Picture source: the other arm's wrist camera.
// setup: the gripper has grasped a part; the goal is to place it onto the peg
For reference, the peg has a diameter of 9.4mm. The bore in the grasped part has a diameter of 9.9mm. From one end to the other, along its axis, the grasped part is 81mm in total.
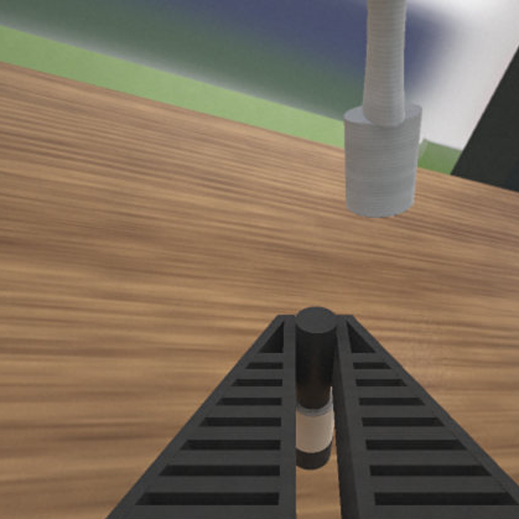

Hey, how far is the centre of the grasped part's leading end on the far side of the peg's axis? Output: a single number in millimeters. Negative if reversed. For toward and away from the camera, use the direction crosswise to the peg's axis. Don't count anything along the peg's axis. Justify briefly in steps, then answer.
Leading end at x=379, y=203, peg at x=316, y=319
Gap along the axis ≈ 20.2 mm
Pushed straight on, it lands at x=367, y=282
Its miss has a component of 41.2 px further from the camera
Scale that way ≈ 2.53 px/mm
Offset = 41.2 / 2.53 = 16.3 mm
Final answer: 16.3

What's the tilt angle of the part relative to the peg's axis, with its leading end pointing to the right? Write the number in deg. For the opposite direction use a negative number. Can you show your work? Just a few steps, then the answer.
Leading end at x=379, y=203
30 mm back along its center line: x=385, y=23
If it were straight, that would be at x=407, y=21
The difference has a component of 21.3 px to the left
At about 6.33 px/mm, that's 21.3 / 6.33 = 3.4 mm
Its tail end leans asin(3.4 / 30) = 7° that way, so its leading end points to the right
Final answer: 7

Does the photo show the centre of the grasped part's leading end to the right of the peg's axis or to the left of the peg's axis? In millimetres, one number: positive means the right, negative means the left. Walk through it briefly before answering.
Leading end at x=379, y=203, peg at x=316, y=319
Gap along the axis ≈ 20.2 mm
Pushed straight on, it lands at x=367, y=282
Its miss has a component of 46.2 px to the right
Scale that way ≈ 4.28 px/mm
Offset = 46.2 / 4.28 = 10.8 mm
Final answer: 10.8

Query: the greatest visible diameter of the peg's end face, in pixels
42 px

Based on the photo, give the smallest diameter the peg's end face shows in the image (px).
27 px

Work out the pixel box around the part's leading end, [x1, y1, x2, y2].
[345, 189, 413, 218]

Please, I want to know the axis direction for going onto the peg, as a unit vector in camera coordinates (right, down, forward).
[0.00, 0.73, 0.68]
